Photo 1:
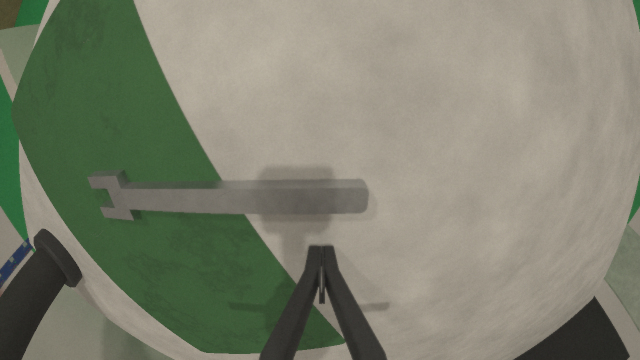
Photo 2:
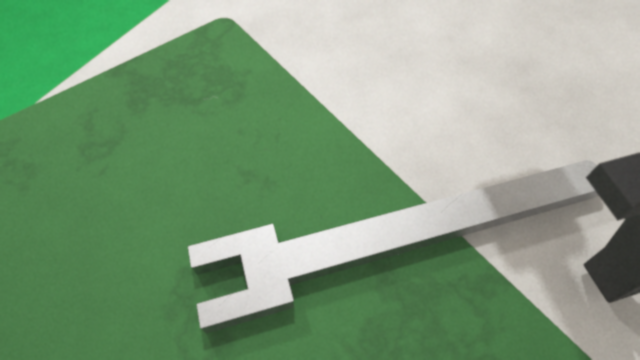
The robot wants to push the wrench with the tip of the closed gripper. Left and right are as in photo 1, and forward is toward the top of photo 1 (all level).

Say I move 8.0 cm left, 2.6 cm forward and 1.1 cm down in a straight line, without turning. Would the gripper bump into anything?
Yes
